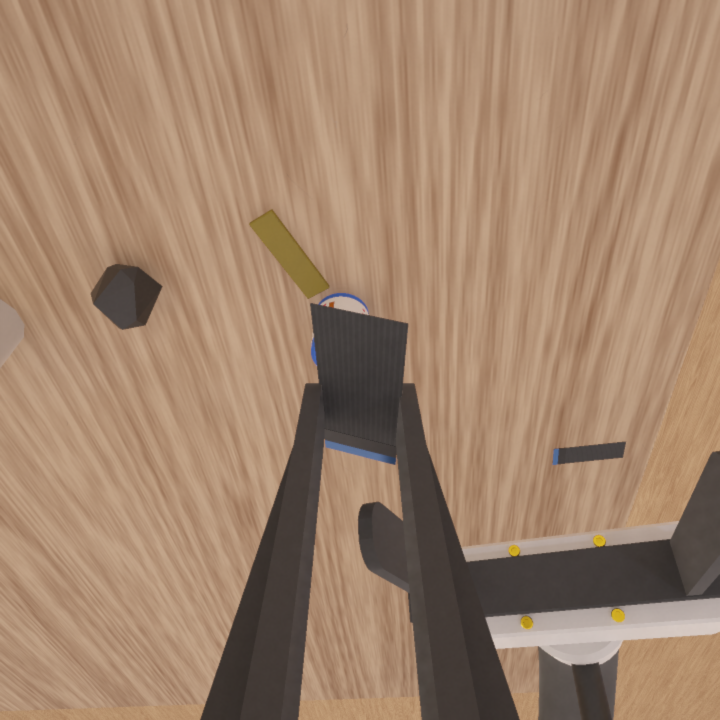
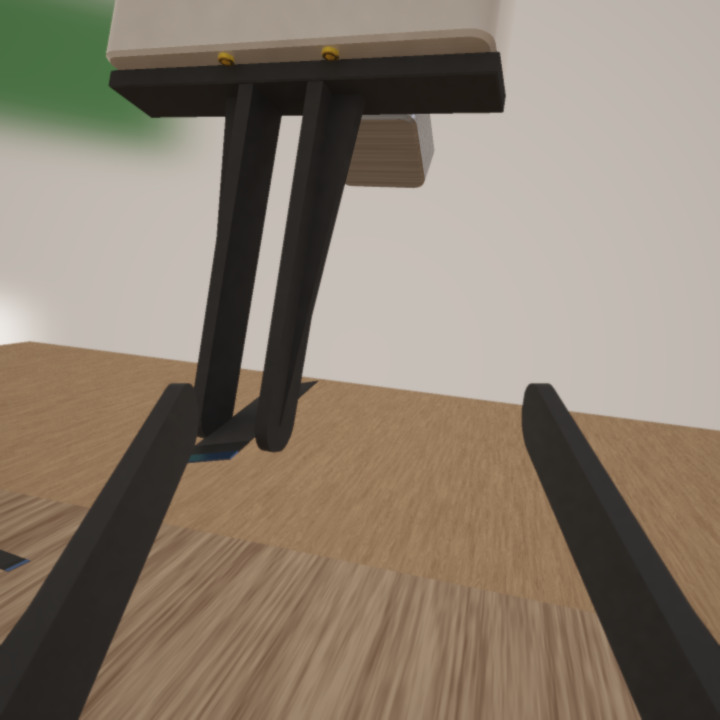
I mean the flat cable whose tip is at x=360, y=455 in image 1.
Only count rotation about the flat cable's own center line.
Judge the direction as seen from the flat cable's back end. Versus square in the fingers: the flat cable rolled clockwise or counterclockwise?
clockwise
